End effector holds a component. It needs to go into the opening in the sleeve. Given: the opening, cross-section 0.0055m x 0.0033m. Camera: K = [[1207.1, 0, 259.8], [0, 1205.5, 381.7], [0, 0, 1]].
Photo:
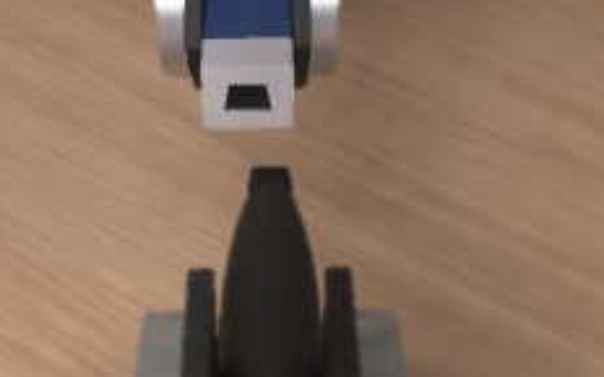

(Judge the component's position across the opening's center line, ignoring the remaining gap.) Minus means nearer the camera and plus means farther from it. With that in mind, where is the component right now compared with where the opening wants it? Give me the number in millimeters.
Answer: -1.0 mm
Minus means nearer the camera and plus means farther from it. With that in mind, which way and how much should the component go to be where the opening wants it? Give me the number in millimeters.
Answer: +1.0 mm
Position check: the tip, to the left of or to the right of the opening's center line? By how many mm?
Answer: 2.6 mm right
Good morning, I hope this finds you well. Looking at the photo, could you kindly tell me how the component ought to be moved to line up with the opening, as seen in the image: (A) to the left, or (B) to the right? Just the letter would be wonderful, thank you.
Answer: A
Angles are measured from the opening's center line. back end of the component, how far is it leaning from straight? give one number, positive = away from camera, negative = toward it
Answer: -3°
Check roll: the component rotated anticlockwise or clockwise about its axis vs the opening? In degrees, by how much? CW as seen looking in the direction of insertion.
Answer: 1° anticlockwise
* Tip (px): (269, 177)
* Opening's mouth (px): (247, 97)
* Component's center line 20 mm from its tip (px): (270, 289)
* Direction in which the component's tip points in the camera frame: [0.00, -0.68, 0.73]
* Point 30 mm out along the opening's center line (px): (246, 256)
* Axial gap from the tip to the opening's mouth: 17.5 mm
